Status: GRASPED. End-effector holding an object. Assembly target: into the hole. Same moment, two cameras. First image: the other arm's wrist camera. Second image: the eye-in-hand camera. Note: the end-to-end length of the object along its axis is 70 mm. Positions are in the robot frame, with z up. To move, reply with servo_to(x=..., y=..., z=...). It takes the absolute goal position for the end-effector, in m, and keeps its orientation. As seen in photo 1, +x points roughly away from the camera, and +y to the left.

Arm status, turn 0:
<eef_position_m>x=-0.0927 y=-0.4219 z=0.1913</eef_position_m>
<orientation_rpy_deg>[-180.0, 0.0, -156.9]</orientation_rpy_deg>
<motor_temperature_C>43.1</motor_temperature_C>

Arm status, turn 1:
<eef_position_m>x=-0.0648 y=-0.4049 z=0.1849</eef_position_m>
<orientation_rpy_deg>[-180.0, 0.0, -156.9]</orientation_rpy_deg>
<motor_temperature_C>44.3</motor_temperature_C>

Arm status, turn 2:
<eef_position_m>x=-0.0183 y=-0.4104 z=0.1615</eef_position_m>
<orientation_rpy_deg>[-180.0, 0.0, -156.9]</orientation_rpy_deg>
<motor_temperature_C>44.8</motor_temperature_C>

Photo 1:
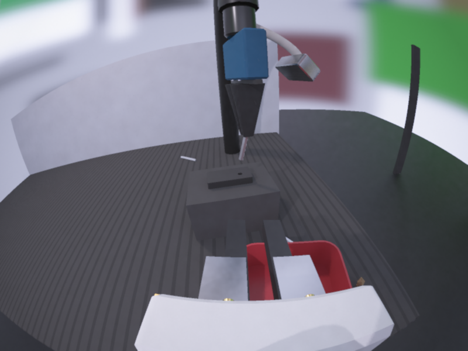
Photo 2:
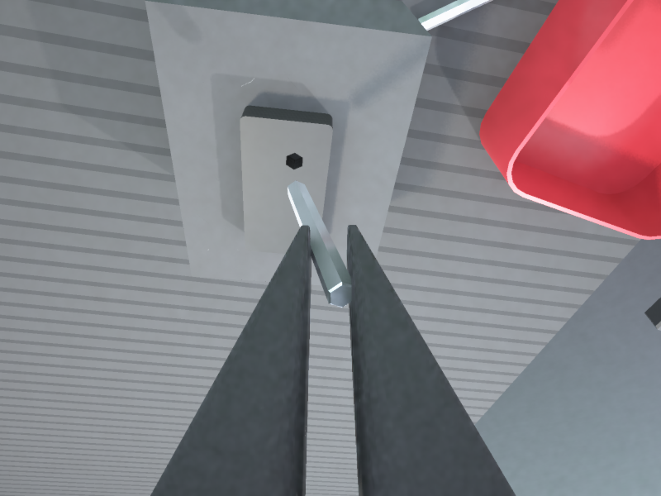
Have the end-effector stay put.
servo_to(x=-0.0183, y=-0.4104, z=0.1615)

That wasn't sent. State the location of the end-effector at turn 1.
x=-0.0648 y=-0.4049 z=0.1849
